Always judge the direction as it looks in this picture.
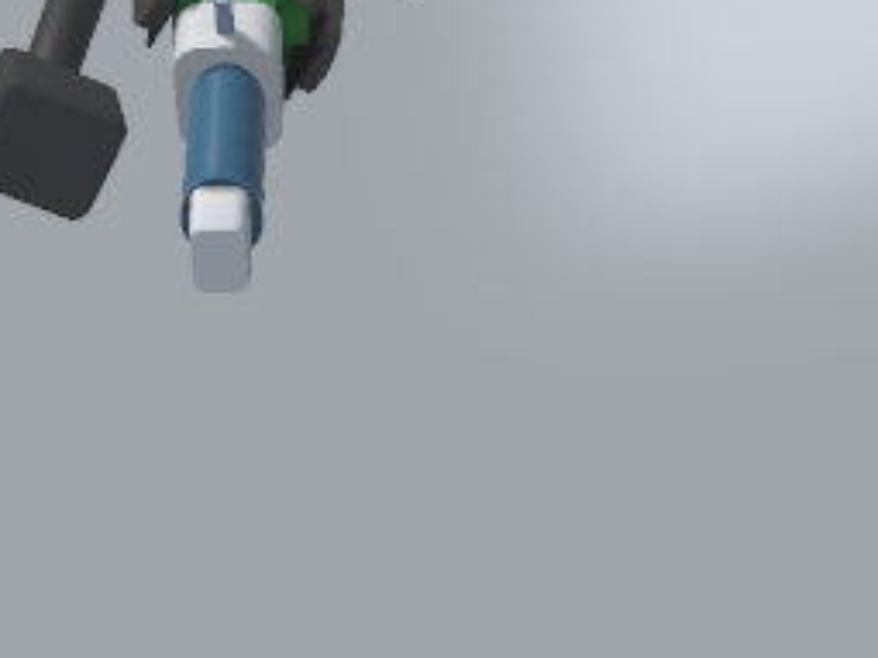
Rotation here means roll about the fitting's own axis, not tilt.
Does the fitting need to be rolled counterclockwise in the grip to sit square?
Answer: no
